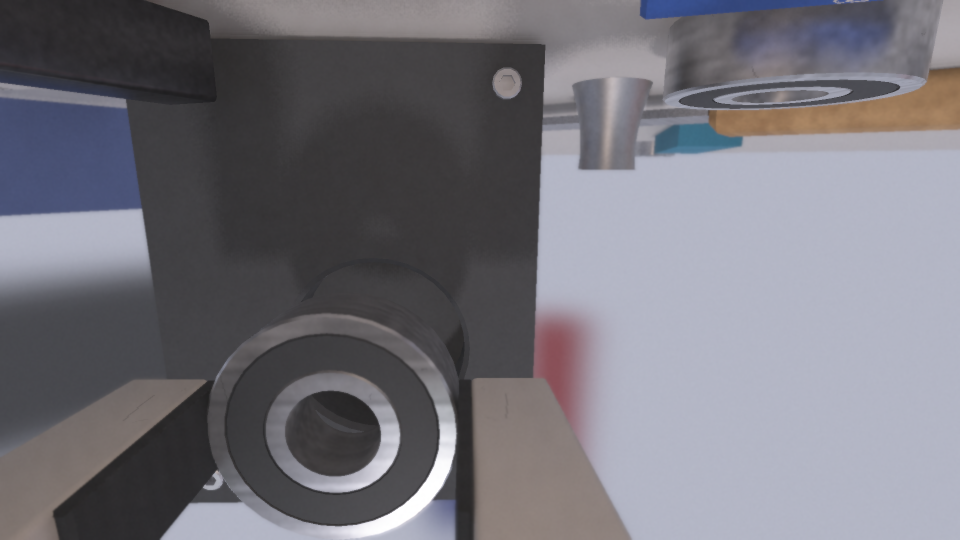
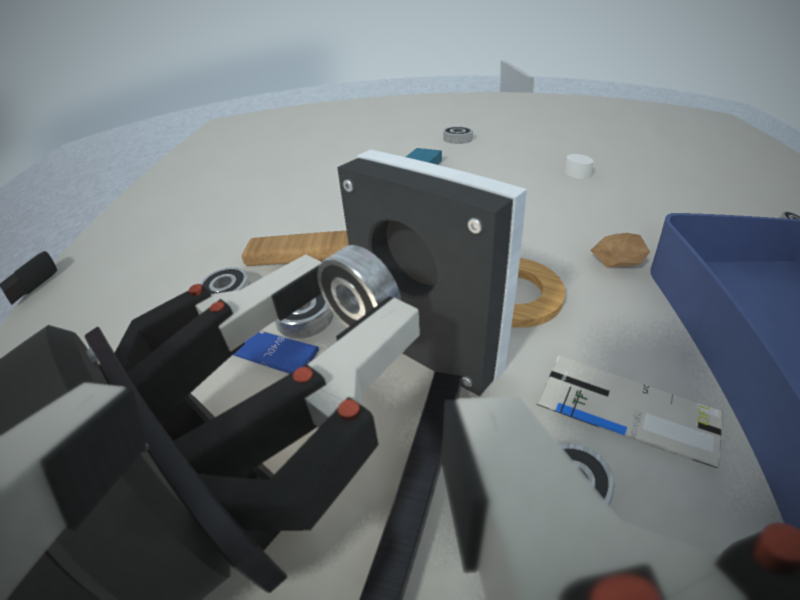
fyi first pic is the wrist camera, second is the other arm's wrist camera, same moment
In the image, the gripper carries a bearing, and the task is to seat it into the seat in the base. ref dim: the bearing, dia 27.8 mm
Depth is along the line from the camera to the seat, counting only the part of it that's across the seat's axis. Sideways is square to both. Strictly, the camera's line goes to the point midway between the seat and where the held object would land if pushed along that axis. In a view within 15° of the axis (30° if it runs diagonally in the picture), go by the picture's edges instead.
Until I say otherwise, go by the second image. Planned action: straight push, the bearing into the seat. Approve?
Yes. It's lined up and straight, so guide it straight in.
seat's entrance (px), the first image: [376, 349]
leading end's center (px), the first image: [352, 396]
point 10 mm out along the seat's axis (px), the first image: [363, 375]
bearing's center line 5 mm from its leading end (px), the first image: [342, 416]
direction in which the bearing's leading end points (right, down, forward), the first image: [-0.03, -0.21, 0.98]
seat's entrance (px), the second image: [400, 260]
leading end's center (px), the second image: [367, 284]
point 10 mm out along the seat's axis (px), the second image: [380, 274]
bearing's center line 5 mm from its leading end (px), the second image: [356, 292]
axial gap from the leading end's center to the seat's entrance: 16.2 mm
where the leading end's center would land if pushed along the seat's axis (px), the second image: [401, 261]
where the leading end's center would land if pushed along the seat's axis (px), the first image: [376, 348]
